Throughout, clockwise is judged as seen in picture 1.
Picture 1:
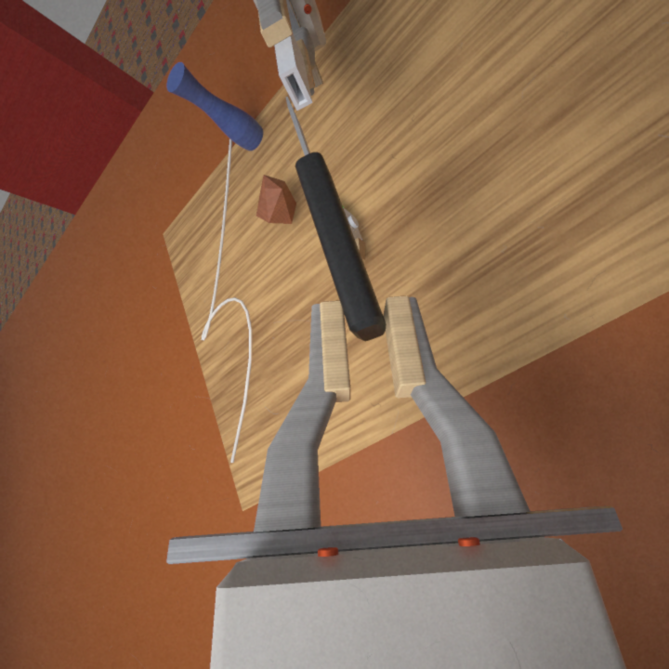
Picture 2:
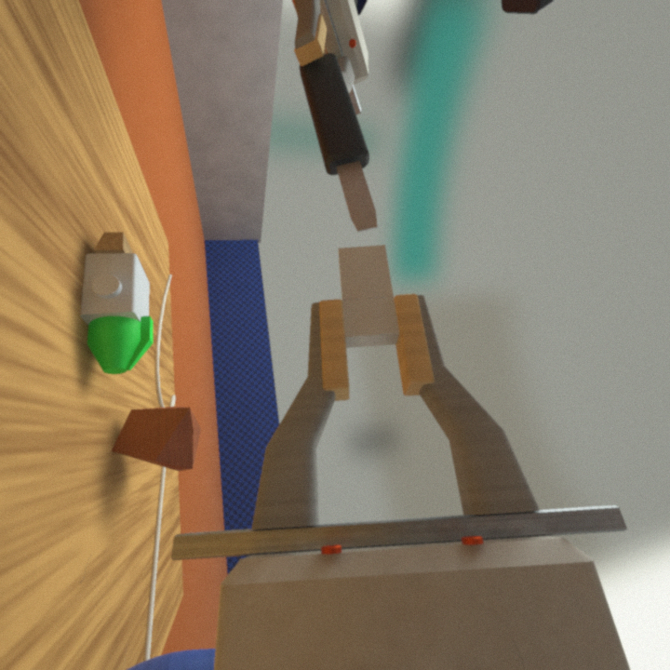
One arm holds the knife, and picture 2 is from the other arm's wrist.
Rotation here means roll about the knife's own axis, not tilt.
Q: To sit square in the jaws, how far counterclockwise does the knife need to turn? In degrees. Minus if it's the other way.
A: -15

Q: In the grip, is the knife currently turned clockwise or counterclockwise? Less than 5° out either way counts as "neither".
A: counterclockwise
